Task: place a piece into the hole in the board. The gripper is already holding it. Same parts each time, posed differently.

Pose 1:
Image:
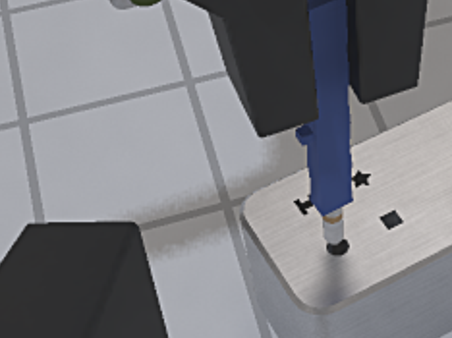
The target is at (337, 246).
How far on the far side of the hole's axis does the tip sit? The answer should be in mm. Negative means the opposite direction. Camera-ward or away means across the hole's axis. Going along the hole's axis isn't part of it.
1

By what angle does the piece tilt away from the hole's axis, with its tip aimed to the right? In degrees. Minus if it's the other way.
-1

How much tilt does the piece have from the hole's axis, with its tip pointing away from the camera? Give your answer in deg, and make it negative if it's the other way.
3

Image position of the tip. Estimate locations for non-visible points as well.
(334, 240)

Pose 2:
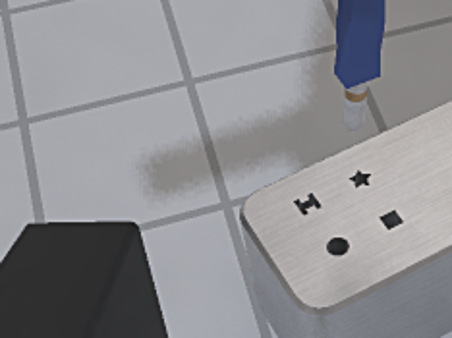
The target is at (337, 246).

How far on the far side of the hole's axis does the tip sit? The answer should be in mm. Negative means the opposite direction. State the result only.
8

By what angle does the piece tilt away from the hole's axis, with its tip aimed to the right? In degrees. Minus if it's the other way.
-5

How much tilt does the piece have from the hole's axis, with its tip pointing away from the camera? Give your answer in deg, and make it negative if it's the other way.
-1

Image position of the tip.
(353, 128)

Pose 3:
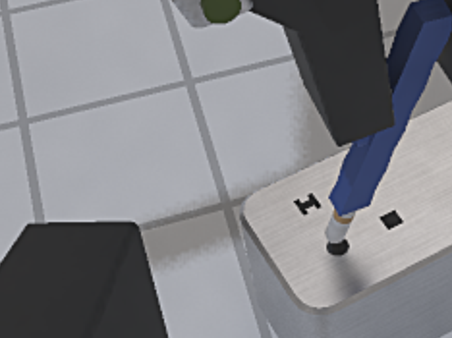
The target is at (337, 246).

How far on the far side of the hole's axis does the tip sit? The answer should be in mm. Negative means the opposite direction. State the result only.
1

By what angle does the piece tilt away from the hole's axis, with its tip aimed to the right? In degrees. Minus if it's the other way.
-16

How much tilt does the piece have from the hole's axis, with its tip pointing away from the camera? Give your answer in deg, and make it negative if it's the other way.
5

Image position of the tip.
(332, 239)

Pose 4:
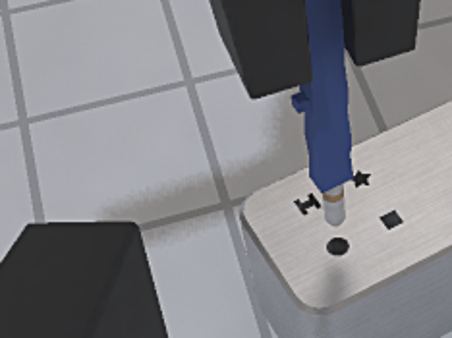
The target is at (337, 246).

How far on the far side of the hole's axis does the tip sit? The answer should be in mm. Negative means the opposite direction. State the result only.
0

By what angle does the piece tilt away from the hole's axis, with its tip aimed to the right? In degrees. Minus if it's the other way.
0

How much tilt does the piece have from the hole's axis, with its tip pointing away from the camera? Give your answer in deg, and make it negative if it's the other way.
0

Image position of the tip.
(335, 222)

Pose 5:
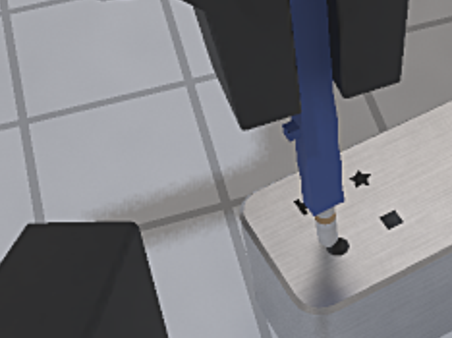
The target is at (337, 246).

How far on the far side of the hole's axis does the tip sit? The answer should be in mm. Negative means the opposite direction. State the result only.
1

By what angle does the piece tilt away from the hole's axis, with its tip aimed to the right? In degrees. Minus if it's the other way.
0

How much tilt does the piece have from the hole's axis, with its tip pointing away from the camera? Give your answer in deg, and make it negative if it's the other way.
0

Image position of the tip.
(328, 242)

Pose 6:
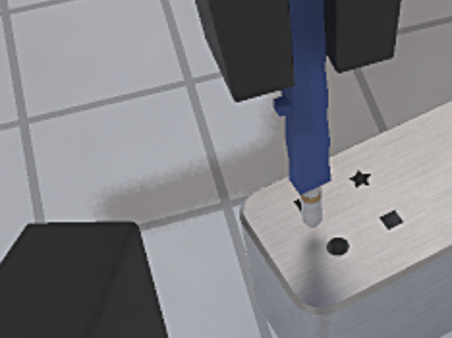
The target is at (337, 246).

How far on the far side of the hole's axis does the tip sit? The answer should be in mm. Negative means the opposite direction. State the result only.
4

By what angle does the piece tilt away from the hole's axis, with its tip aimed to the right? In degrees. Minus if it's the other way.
-2

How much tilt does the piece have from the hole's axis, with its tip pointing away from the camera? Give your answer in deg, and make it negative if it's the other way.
0

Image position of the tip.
(312, 223)
